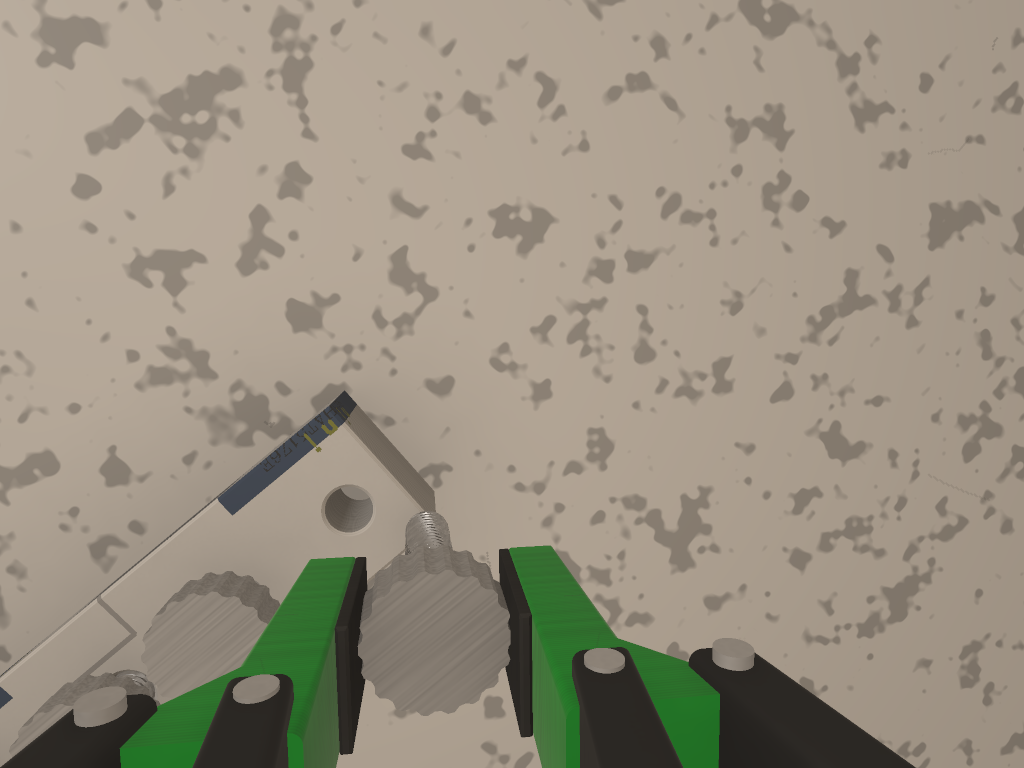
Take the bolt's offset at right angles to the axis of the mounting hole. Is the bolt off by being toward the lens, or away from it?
Away from the lens, 2 mm.

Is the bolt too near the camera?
No

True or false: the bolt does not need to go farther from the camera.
True

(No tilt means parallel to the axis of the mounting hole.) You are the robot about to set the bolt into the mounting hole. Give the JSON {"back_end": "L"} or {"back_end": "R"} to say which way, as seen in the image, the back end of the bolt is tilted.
{"back_end": "R"}

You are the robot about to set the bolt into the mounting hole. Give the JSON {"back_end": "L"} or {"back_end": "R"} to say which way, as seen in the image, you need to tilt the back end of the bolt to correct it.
{"back_end": "L"}

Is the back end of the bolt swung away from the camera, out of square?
Yes

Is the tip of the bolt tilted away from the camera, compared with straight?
No

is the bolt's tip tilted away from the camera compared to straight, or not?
no

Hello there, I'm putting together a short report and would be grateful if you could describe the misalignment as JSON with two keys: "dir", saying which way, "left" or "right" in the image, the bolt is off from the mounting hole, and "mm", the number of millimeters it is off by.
{"dir": "right", "mm": 18}

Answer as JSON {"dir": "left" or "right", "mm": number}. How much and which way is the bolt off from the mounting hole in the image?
{"dir": "right", "mm": 18}

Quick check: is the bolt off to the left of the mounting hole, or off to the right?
It's off to the right.
